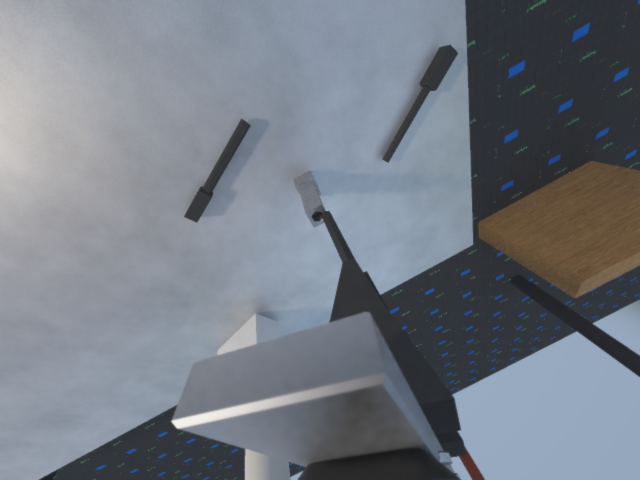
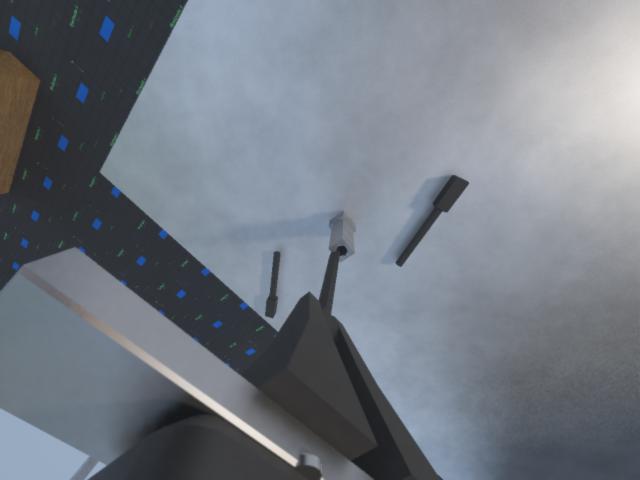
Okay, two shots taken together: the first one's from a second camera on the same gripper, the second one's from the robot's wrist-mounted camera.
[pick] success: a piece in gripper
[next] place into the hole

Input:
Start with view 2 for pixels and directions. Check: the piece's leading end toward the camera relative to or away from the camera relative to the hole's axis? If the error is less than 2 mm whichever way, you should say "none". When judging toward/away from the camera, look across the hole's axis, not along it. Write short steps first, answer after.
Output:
View 2: leading end at (334, 256), hole at (341, 250)
View 1: leading end at (326, 215), hole at (317, 216)
Let g be the gap along the axis, d the offset away from view 2's camera, and s the offset to the right in view 2
s ≈ -4.5 mm
In view 2 it looks 3.6 mm out along the axis: 0.43 g + 0.9 d + 0.03 s = 3.6
In view 1 it looks 1.0 mm out along the axis: 0.51 g - 0.71 d - 0.48 s = 1.0
Solving: g = 2.1 mm, d = 3.1 mm
Final answer: away
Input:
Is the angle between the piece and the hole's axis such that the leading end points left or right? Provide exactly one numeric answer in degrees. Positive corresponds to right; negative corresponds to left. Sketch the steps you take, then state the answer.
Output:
Leading end at (334, 256)
50 mm back along its center line: (324, 304)
If it were straight, that would be at (329, 305)
The difference has a component of 4.8 px left
At about 2.18 px/mm, that's 4.8 / 2.18 = 2.2 mm
Its back end leans asin(2.2 / 50) = 3° that way, so its leading end points right
Final answer: 3
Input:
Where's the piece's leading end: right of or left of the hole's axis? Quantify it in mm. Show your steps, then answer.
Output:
Leading end at (334, 256), hole at (341, 250)
Gap along the axis ≈ 2.0 mm
Pushed straight in, it lands at (334, 254)
Its miss has a component of 6.8 px left
Scale that way ≈ 1.51 px/mm
Offset = 6.8 / 1.51 = 4.5 mm
Final answer: 4.5 mm left
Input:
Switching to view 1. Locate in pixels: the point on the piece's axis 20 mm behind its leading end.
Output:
(334, 232)
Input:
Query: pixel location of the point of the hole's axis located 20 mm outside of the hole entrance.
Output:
(323, 233)
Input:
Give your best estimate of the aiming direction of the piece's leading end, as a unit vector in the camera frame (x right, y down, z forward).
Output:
[-0.22, -0.58, 0.79]
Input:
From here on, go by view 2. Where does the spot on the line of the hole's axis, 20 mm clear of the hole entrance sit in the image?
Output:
(341, 265)
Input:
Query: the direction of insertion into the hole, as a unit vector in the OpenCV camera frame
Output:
[0.10, -0.39, 0.92]
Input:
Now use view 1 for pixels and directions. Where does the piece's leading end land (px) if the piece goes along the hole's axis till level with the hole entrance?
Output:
(325, 213)
